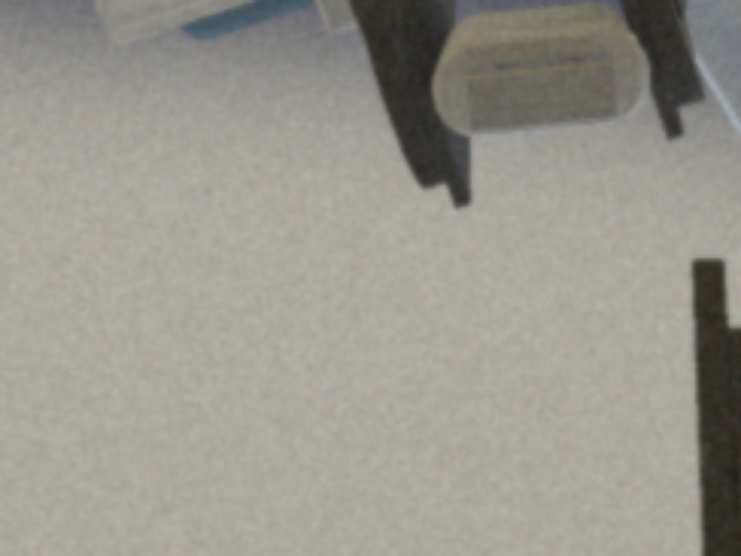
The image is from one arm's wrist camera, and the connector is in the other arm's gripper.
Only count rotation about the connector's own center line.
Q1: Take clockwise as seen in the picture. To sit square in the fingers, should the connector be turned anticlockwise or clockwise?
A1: Anticlockwise

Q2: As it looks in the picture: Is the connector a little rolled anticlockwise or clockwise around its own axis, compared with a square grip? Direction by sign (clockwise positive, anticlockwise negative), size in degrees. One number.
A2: 13

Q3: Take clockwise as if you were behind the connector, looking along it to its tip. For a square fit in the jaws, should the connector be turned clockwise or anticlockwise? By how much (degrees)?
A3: Clockwise, 13°

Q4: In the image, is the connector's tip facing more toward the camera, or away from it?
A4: Toward

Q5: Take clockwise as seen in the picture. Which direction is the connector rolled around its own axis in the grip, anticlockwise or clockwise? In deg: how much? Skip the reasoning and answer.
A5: Clockwise, 13°
